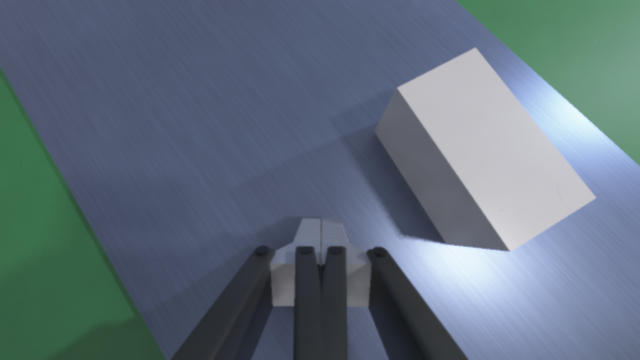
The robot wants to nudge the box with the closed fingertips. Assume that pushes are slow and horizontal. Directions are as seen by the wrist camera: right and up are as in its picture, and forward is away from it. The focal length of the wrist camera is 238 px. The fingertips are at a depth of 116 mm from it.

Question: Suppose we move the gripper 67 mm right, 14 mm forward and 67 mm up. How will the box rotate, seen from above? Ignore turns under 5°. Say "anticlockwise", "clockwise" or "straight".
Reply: clockwise

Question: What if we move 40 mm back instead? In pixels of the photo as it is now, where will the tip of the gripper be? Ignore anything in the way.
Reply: (321, 263)
